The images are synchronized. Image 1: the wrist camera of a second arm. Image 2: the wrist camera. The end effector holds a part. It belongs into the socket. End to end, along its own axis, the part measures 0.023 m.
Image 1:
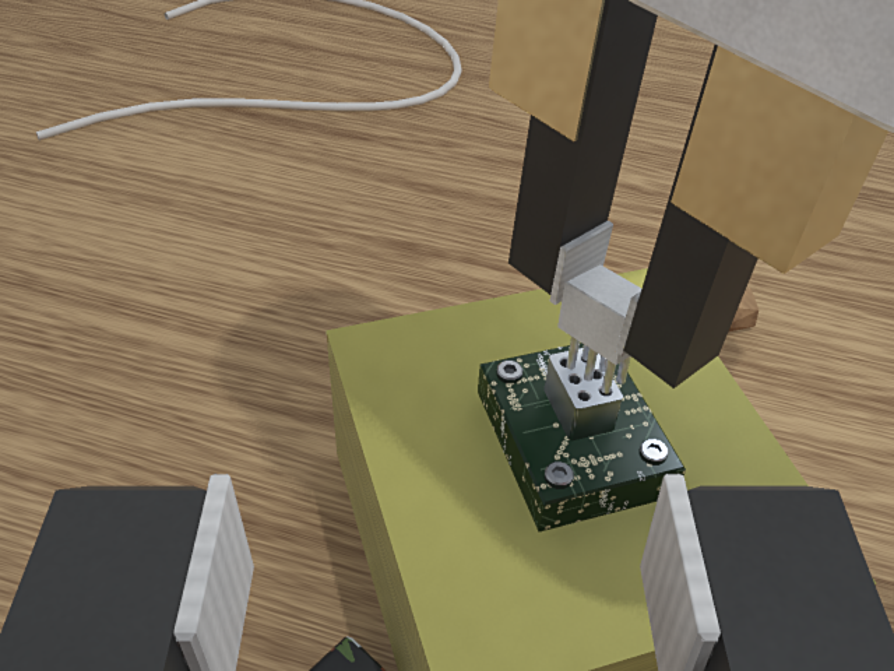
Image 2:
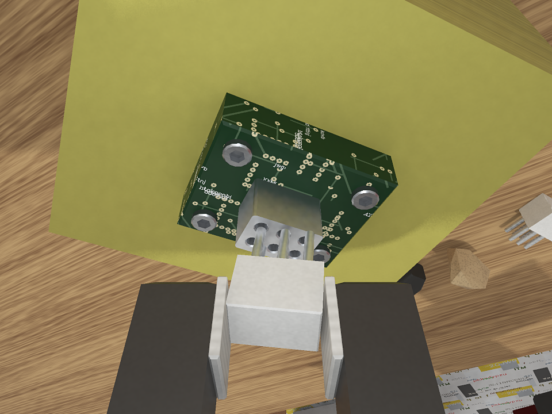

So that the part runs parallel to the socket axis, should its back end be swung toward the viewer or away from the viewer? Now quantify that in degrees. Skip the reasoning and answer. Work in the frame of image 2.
Away, 6.4 deg
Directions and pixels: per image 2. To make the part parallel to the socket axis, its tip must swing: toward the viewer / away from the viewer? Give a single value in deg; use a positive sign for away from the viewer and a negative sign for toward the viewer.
-6.4
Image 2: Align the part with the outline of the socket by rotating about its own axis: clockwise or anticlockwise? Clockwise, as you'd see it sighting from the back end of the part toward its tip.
Clockwise
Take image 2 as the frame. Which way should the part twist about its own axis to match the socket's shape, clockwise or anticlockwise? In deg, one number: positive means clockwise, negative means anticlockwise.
+24.0
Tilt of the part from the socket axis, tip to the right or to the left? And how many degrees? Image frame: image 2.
Right, 5.3 deg
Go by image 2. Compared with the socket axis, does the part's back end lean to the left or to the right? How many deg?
Left, 5.3 deg
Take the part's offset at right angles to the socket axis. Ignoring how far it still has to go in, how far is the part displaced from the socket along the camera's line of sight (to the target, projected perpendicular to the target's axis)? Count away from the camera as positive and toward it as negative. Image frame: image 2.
-1.5 mm
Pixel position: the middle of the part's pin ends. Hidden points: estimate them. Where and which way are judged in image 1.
[595, 373]
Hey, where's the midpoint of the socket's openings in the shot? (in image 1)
[585, 376]
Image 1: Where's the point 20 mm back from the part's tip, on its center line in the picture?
[610, 299]
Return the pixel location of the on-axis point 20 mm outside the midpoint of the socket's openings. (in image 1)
[599, 311]
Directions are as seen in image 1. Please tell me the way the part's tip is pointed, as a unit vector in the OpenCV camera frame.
[-0.06, 0.79, 0.61]
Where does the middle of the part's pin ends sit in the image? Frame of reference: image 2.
[285, 241]
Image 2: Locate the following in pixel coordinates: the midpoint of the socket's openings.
[278, 241]
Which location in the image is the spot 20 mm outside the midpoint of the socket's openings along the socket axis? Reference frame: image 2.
[277, 324]
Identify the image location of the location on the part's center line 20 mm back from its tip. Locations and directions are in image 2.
[274, 317]
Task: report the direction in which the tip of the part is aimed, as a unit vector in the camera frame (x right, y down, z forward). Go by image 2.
[0.11, -0.62, 0.77]
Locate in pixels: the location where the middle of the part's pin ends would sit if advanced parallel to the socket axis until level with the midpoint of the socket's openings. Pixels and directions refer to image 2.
[285, 237]
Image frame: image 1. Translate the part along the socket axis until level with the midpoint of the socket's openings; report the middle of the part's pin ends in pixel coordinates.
[594, 376]
